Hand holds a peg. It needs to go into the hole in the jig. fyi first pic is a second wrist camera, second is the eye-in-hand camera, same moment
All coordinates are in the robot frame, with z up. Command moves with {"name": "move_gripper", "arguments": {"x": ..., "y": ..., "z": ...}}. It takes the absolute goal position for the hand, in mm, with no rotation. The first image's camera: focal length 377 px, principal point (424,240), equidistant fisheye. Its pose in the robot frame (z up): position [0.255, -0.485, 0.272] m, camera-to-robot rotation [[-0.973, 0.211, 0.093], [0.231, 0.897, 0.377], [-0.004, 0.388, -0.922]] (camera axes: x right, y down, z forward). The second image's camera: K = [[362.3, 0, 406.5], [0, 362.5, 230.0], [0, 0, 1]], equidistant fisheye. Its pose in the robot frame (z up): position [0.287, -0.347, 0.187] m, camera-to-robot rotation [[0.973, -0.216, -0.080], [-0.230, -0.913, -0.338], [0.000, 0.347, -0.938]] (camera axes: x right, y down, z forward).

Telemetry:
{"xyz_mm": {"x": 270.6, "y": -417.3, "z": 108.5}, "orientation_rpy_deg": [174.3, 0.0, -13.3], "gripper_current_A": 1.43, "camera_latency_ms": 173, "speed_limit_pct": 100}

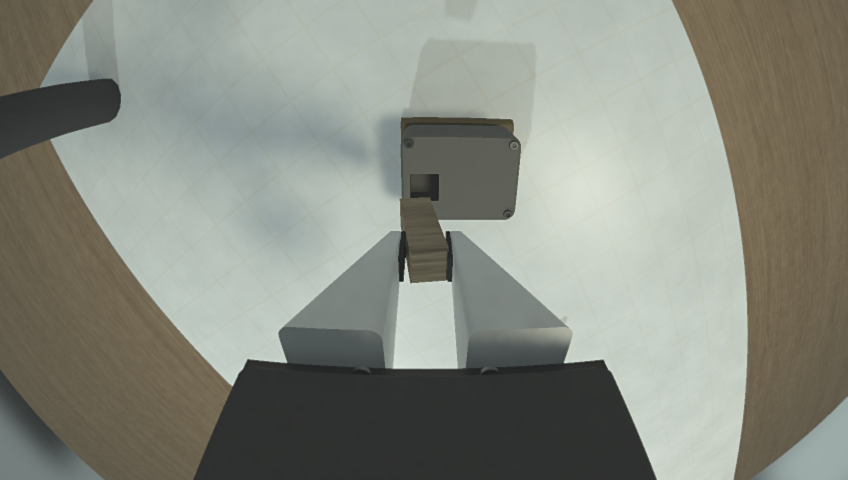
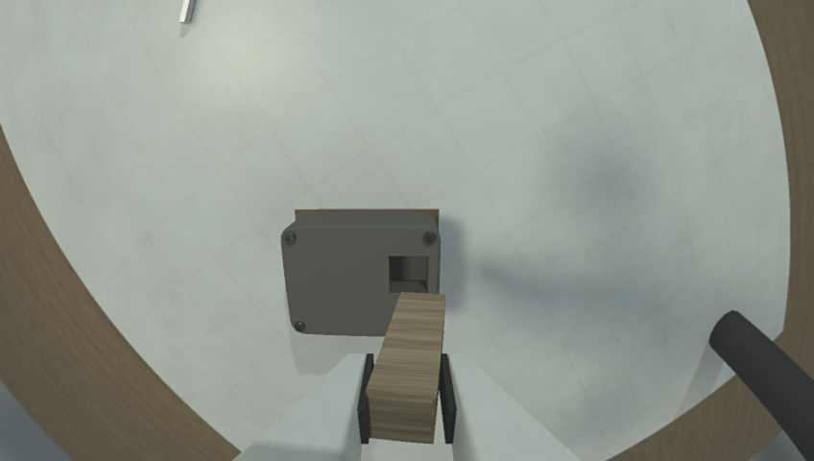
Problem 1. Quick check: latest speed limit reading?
100%
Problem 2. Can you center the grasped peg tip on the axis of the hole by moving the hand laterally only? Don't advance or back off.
{"name": "move_gripper", "arguments": {"x": 265.5, "y": -415.8, "z": 108.5}}
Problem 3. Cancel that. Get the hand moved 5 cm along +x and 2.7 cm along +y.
{"name": "move_gripper", "arguments": {"x": 320.6, "y": -390.3, "z": 108.5}}
